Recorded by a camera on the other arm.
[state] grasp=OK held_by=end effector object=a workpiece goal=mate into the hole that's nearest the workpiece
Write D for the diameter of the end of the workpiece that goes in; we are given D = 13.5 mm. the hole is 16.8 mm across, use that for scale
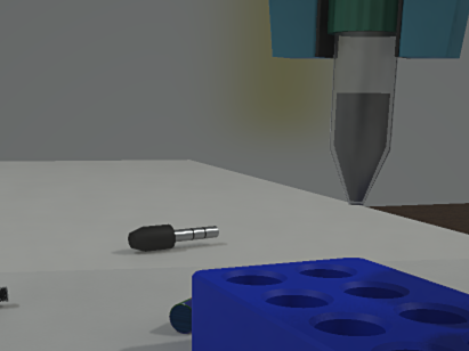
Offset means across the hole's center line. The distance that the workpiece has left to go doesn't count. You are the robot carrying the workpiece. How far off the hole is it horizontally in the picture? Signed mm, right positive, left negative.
-1 mm
